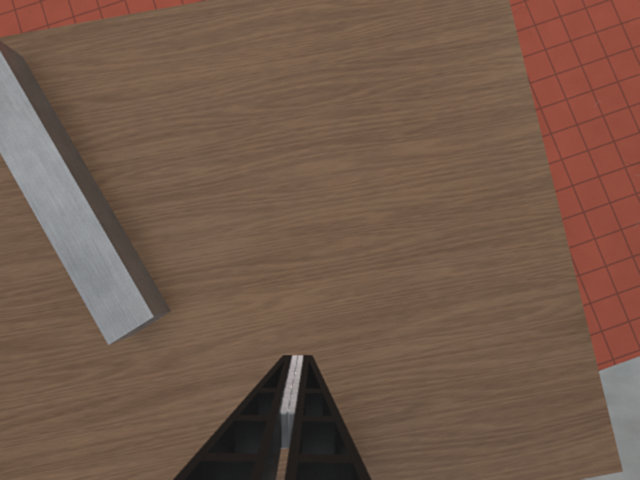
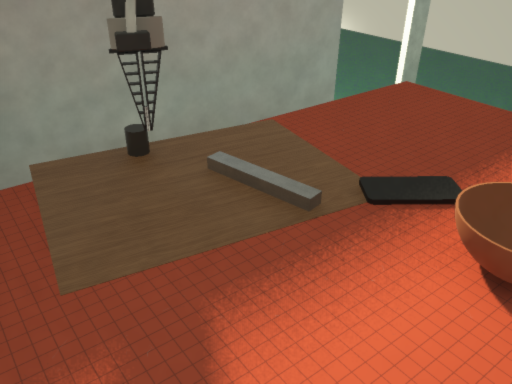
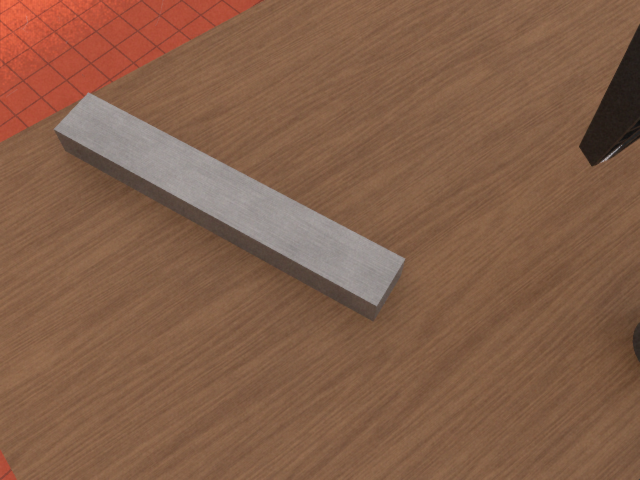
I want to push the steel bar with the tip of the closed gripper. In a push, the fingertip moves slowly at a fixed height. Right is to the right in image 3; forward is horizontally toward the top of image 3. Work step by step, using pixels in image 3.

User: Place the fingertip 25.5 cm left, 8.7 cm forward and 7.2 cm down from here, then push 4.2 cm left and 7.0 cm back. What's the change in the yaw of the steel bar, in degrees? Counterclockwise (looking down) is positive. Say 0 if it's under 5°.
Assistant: Center of mass: (223, 201)
Path: (126, 99) to (40, 193)
Looking along the push, its line passes 9.6 cm right of the center of mass.
Pushing on the right turns it counterclockwise.
Answer: 30
